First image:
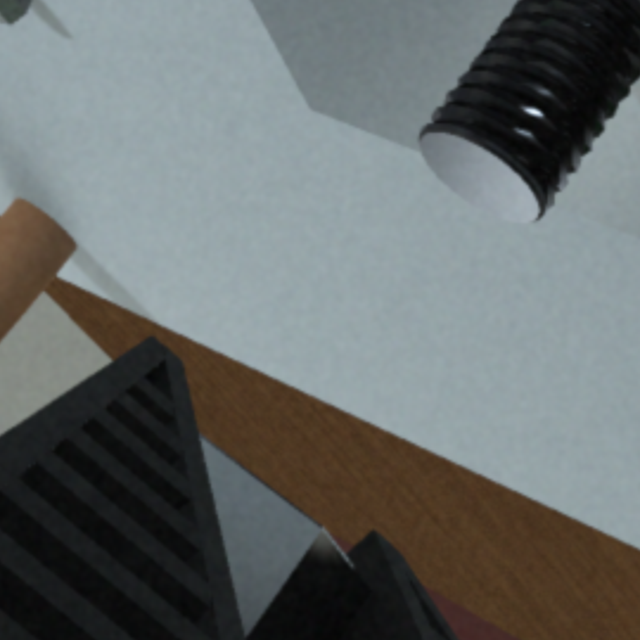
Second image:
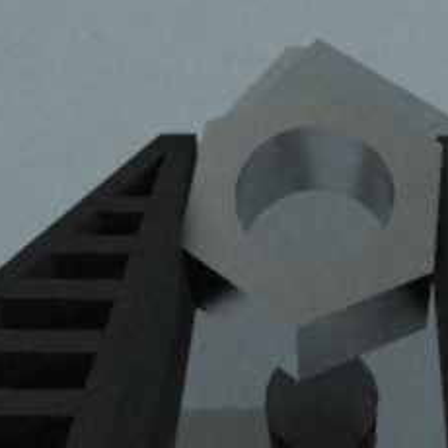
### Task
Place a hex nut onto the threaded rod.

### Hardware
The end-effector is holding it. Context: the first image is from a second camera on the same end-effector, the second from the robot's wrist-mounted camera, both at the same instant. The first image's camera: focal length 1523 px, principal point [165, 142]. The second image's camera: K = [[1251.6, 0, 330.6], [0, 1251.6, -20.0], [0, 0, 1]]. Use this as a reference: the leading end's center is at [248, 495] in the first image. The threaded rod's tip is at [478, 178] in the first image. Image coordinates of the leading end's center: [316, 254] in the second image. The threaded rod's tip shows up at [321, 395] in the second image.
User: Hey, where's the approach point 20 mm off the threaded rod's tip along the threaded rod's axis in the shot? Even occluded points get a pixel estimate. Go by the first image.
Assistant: [371, 326]
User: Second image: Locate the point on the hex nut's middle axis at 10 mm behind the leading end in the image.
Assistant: [314, 210]
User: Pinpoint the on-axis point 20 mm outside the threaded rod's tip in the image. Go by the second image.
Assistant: [319, 335]
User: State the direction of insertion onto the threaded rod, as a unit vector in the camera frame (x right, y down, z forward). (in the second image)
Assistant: [0.01, 0.64, 0.77]
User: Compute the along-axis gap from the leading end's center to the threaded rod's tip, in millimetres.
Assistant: 41.0 mm
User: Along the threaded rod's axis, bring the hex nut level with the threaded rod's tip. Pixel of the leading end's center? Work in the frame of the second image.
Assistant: [321, 394]
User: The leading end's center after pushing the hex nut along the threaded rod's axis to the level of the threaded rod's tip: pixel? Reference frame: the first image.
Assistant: [477, 178]
